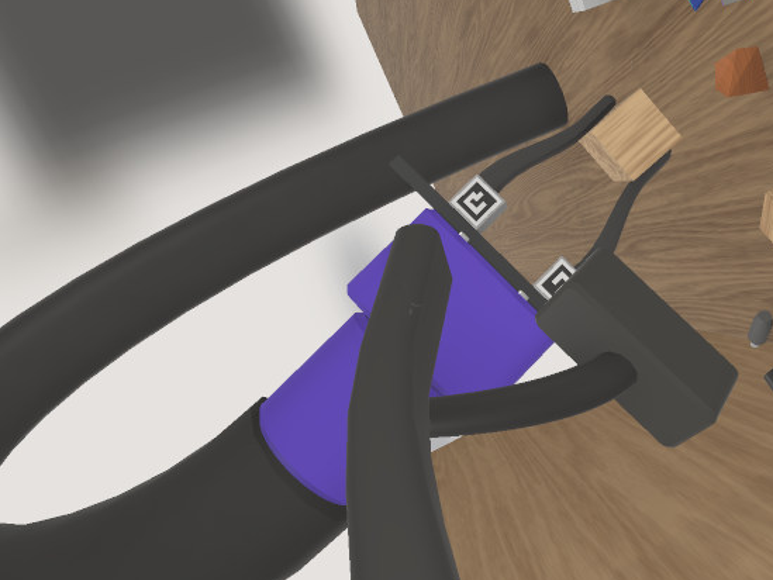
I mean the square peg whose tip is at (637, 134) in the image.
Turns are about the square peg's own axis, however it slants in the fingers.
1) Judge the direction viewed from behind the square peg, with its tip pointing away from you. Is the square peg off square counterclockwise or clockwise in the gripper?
counterclockwise
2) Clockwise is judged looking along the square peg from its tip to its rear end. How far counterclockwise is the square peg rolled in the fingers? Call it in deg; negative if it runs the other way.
-5
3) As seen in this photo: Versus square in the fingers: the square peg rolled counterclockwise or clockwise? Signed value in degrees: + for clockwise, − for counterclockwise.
5
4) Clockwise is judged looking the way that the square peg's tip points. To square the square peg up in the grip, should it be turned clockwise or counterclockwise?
clockwise
